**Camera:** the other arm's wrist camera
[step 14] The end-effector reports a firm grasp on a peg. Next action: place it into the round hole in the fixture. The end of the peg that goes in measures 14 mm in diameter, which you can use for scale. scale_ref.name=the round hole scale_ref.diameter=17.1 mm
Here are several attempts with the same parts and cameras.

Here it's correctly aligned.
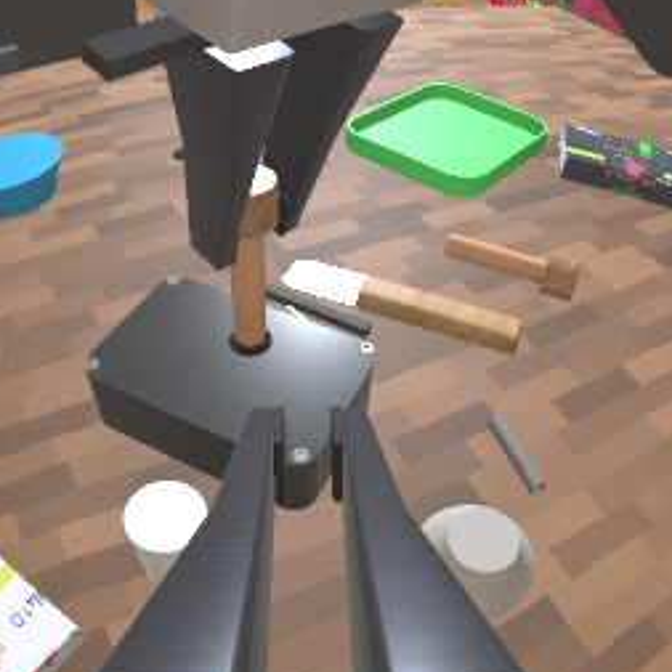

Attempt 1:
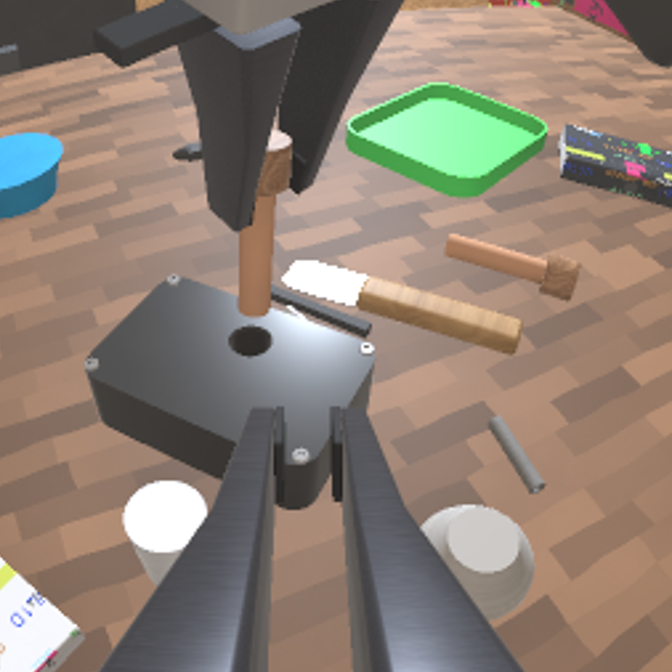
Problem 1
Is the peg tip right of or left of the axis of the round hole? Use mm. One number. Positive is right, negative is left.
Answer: 2.2
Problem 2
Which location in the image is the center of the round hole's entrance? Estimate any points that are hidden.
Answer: (250, 340)
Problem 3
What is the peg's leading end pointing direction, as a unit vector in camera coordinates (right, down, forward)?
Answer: [-0.08, 0.78, 0.62]
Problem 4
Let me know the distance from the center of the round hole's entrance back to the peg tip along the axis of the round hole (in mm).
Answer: 12.5 mm

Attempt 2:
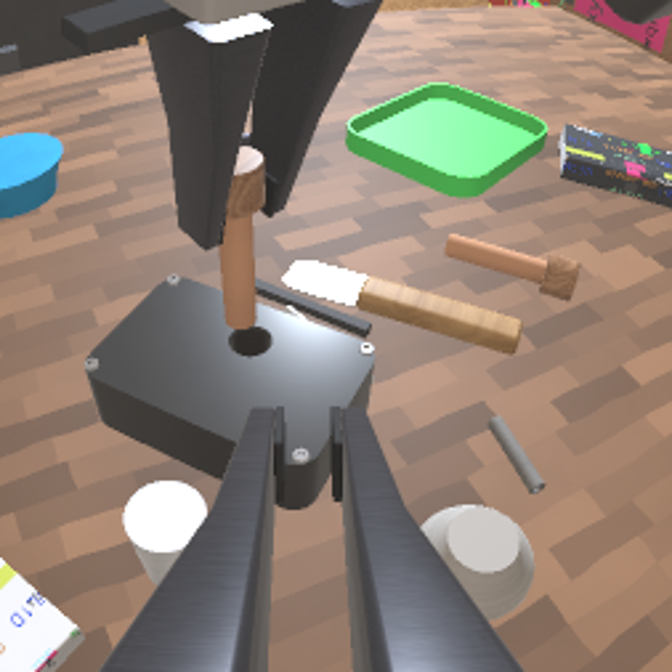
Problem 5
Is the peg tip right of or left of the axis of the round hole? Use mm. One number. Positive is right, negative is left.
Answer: -3.7
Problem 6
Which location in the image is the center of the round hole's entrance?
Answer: (250, 340)
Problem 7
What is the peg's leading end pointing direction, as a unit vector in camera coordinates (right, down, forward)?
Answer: [-0.02, 0.71, 0.70]
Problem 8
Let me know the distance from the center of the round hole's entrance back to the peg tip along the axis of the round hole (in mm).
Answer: 9.0 mm

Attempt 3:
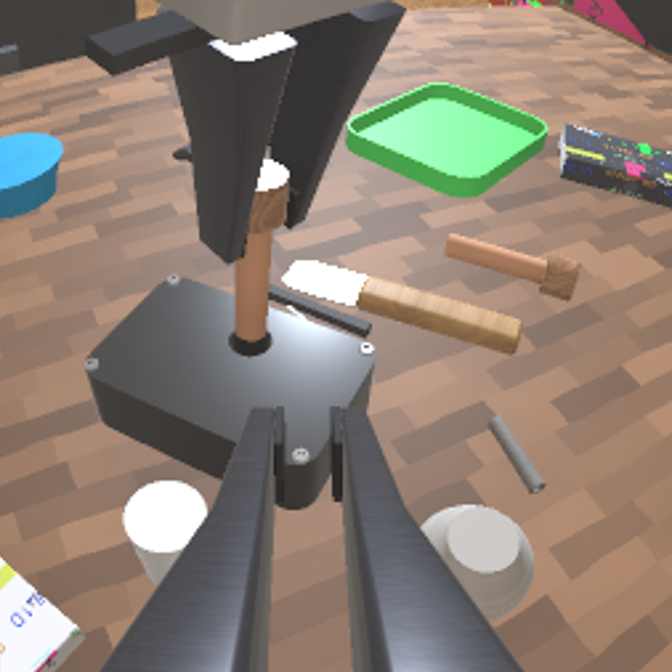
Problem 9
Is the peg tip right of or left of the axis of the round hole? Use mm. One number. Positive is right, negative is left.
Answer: 0.4
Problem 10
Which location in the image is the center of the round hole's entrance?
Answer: (250, 340)
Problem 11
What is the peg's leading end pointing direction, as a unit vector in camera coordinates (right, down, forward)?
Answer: [-0.09, 0.71, 0.70]
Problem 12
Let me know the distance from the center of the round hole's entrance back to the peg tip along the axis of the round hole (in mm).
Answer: 4.9 mm

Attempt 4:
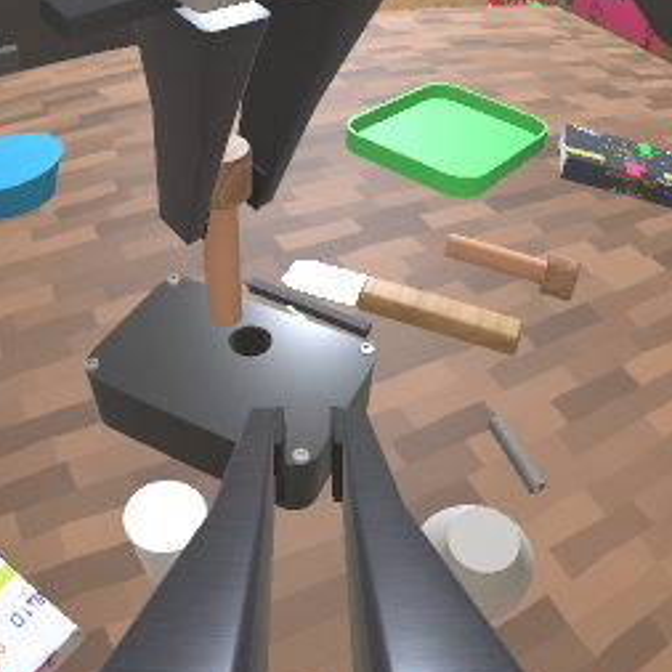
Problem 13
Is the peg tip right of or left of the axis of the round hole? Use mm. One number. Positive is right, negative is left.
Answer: -9.9
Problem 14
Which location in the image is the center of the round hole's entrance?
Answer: (250, 340)
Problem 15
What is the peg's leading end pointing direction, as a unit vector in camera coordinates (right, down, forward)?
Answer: [-0.04, 0.71, 0.70]
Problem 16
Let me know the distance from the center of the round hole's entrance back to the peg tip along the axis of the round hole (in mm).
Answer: 19.0 mm
